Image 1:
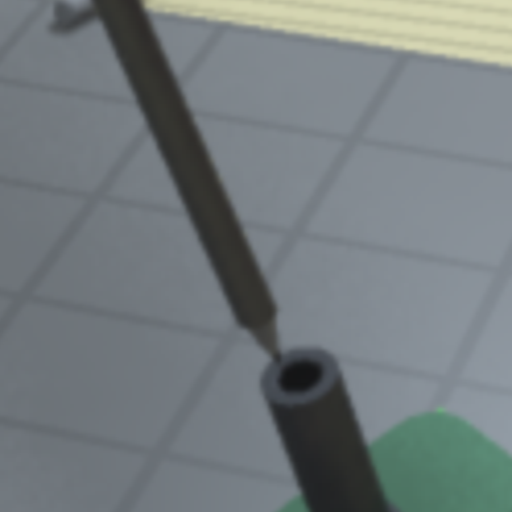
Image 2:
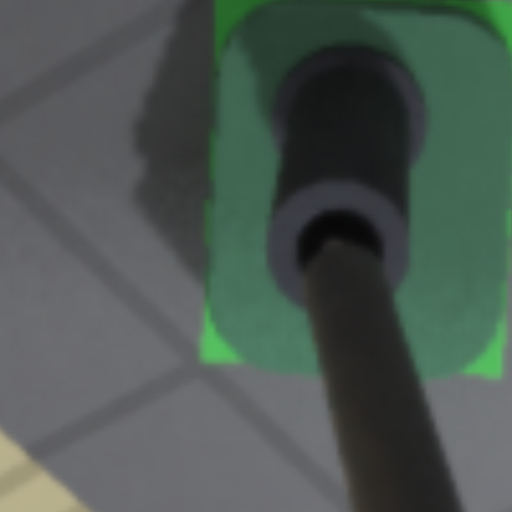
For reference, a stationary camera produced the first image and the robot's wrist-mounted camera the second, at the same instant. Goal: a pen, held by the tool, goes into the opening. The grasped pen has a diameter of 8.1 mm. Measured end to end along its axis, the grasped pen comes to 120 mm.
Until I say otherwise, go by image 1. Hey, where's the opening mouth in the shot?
(299, 375)
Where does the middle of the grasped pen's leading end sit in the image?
(278, 363)
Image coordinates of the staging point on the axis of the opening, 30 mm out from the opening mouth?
(256, 258)
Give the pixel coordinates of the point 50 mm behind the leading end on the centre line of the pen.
(183, 149)
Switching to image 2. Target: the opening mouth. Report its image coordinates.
(337, 250)
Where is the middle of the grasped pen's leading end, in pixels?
(332, 241)
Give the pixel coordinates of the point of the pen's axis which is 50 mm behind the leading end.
(393, 462)
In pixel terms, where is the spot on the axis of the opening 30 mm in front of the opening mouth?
(327, 367)
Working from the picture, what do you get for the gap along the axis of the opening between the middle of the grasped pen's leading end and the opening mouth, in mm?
6 mm
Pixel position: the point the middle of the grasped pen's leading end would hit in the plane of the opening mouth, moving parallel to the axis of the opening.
(334, 221)
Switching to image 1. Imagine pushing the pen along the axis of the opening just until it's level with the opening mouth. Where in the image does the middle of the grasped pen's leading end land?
(287, 386)
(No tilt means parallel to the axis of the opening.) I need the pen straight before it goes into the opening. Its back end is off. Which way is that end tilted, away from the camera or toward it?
Away from the camera.
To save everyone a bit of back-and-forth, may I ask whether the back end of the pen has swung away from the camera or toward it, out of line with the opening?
Away
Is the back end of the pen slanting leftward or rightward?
It slants leftward.
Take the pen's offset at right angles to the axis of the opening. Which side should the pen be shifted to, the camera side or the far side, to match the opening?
The far side, 2 mm.
